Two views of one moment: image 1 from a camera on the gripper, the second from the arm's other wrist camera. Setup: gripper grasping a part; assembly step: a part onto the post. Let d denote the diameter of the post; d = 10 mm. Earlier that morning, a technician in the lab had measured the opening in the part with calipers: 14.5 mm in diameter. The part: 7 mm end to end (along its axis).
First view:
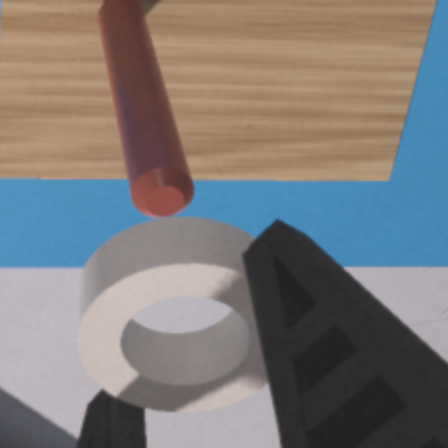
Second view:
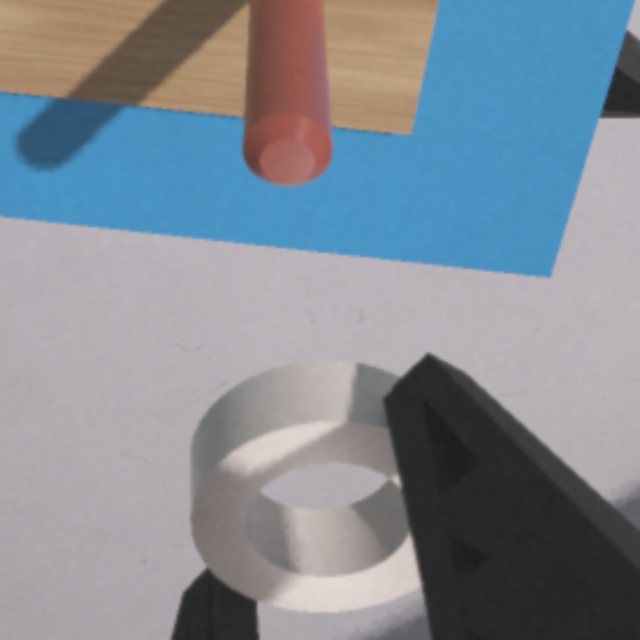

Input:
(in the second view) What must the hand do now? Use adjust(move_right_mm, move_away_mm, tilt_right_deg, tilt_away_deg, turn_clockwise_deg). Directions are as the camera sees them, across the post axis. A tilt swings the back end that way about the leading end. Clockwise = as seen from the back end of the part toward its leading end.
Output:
adjust(-2.7, -11.8, -5, 2, 0)
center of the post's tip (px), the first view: [164, 201]
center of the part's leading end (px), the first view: [178, 290]
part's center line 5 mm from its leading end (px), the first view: [183, 325]
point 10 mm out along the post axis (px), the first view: [176, 248]
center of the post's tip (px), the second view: [287, 161]
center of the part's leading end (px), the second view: [320, 455]
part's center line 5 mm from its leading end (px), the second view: [326, 500]
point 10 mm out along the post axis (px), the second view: [287, 221]
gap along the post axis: 2.88 cm
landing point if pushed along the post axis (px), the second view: [313, 245]
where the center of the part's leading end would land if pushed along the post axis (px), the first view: [144, 140]

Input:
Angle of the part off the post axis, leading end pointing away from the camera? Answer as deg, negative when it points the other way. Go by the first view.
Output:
-1
